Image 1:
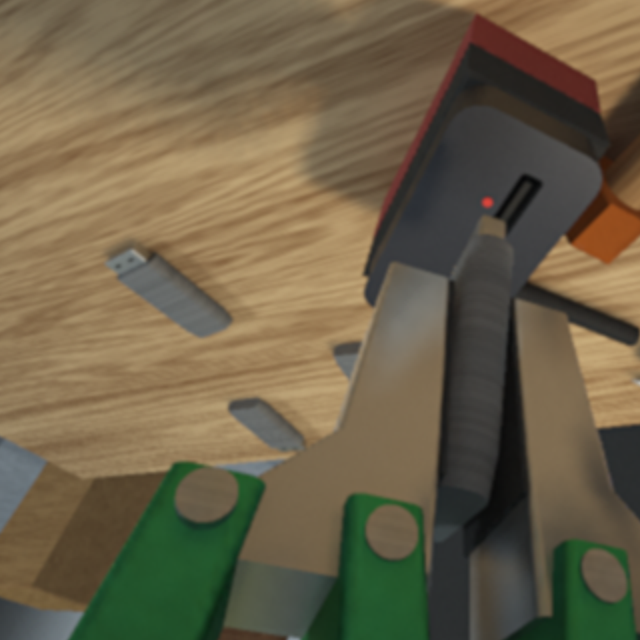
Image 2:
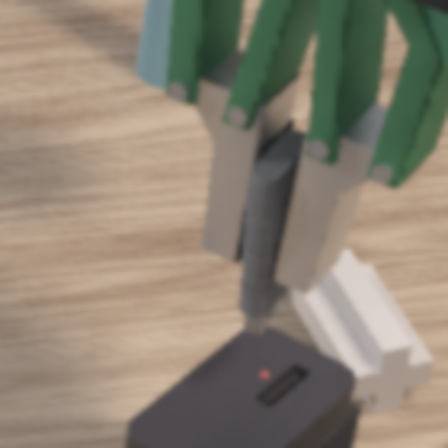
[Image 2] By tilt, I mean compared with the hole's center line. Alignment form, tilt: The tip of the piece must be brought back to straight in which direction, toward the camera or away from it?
The tip must be brought back 5° toward the camera.
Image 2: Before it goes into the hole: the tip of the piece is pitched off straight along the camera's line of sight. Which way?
Away from the lens
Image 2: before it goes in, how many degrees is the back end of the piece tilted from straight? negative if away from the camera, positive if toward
+5°
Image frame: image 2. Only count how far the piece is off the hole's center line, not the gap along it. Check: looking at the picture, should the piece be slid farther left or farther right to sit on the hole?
Farther right
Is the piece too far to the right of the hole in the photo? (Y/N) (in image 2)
N
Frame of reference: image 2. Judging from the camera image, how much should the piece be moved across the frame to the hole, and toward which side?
6.6 mm toward the right
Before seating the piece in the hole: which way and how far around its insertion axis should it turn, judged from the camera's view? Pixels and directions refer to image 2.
clockwise 7°
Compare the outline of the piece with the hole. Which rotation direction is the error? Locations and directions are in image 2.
Counterclockwise
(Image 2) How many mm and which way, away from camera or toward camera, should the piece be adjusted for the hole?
3.1 mm toward the camera.
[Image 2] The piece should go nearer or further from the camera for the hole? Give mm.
Nearer, 3.1 mm.
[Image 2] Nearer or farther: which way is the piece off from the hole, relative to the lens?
Farther
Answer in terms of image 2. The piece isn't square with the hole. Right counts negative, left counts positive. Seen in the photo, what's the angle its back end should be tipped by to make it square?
-4°
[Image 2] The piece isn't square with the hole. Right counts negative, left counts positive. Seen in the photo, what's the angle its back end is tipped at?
4°
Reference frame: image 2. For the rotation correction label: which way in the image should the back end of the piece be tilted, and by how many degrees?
Right, 4°
